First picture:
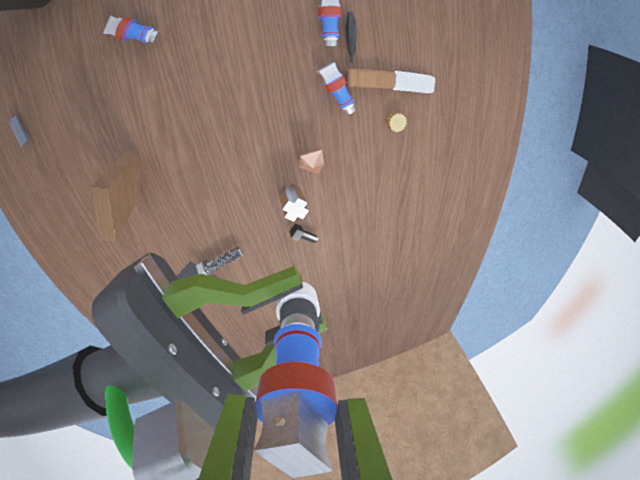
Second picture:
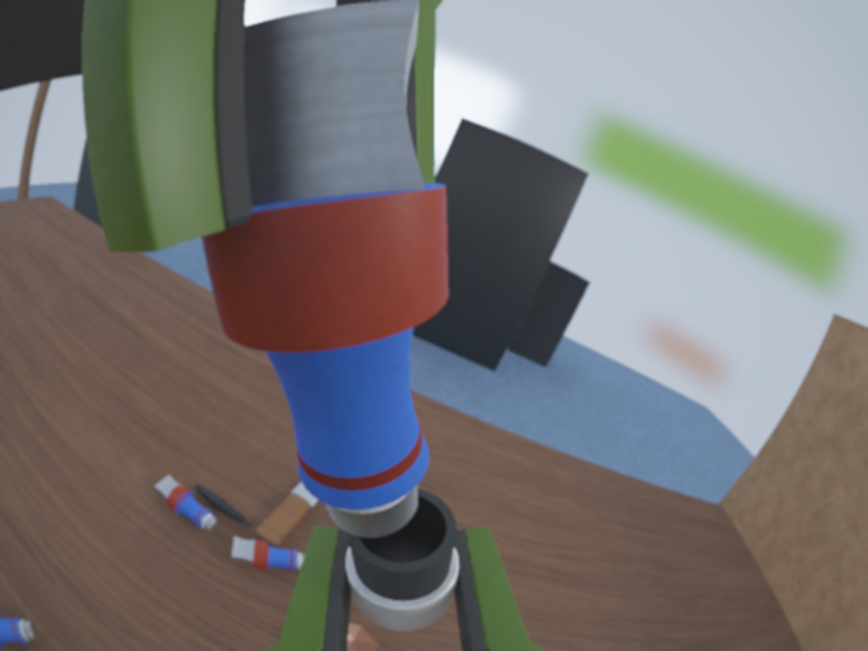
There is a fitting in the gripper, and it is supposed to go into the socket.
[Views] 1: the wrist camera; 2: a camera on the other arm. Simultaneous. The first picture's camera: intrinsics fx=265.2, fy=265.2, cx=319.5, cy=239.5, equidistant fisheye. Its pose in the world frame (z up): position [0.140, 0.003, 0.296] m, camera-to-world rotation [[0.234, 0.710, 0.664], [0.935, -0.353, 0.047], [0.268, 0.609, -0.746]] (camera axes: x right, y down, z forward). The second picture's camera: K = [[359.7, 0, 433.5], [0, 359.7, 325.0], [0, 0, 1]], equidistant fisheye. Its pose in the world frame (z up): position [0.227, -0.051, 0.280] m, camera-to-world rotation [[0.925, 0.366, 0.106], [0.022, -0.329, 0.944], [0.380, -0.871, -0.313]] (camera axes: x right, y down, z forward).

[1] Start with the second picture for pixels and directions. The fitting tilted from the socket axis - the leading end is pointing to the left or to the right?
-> right
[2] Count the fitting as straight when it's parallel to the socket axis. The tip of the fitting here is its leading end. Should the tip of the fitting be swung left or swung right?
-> It should be swung left.
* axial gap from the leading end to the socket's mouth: 4 mm
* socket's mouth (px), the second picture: (401, 525)
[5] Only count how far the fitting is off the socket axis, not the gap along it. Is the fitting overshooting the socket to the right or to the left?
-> left
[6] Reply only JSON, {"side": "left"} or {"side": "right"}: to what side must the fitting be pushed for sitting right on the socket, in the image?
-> {"side": "right"}
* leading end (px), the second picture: (372, 502)
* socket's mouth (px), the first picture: (299, 328)
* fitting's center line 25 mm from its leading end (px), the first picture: (297, 369)
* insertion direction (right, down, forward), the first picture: [-0.13, -0.36, 0.92]
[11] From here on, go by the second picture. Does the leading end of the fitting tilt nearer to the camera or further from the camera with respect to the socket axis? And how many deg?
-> 2° further
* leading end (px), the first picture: (298, 326)
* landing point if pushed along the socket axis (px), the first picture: (297, 320)
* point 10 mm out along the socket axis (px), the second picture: (401, 485)
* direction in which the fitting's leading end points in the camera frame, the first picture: [-0.05, -0.30, 0.95]
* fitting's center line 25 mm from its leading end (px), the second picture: (343, 364)
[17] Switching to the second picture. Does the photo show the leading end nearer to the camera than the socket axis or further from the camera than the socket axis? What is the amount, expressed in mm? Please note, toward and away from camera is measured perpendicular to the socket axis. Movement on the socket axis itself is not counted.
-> 1 mm further
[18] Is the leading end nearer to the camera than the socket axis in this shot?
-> no
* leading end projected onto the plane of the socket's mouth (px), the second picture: (374, 519)
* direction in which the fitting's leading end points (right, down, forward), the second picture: [0.03, 0.90, 0.42]
